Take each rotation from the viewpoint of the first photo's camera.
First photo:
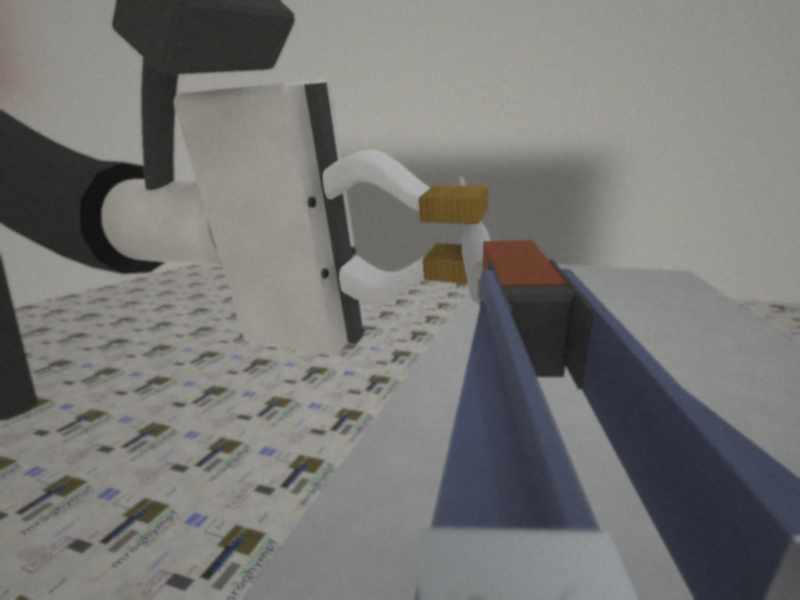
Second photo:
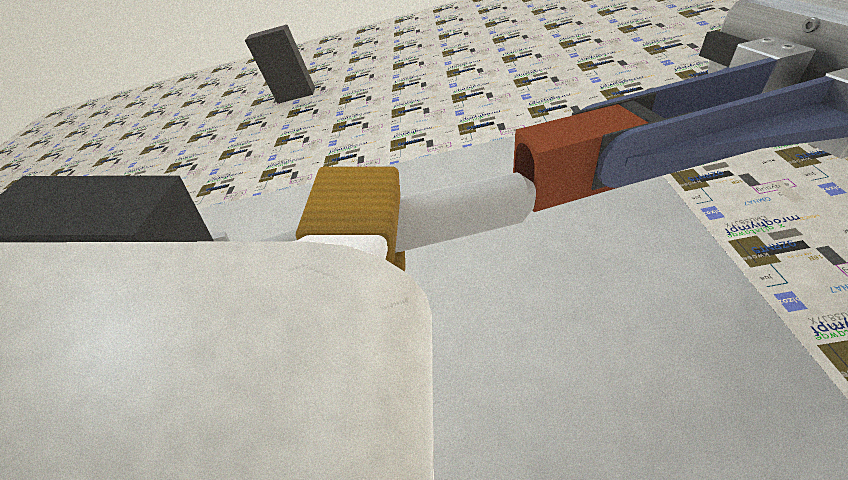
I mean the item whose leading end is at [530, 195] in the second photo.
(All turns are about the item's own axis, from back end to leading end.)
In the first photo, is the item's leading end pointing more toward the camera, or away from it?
toward
